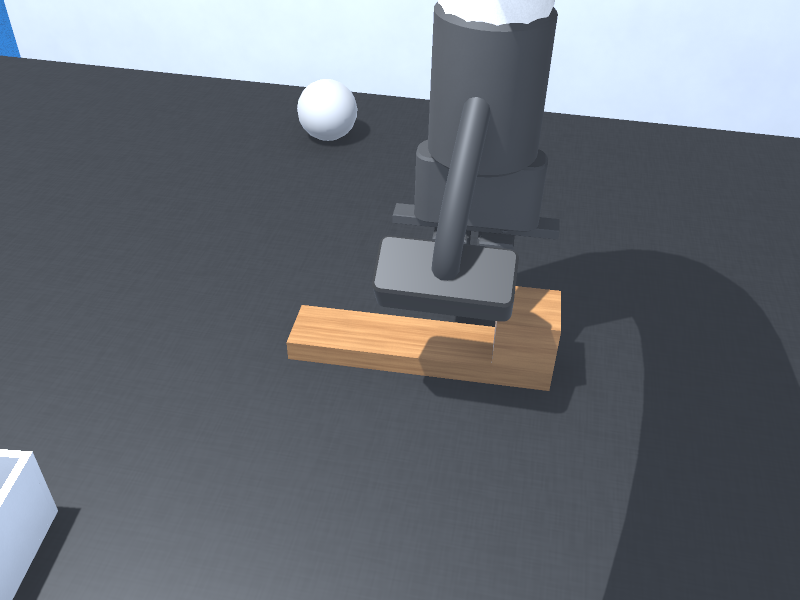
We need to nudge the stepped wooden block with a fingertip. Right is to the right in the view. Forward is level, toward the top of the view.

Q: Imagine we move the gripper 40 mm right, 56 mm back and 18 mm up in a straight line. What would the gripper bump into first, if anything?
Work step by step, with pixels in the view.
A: Path of the gripper's tip: [467, 306] to [549, 345]
Height above the table: 11 mm to 29 mm
After 13 mm, a finger hits the stepped wooden block at [497, 324].
Answer: The stepped wooden block
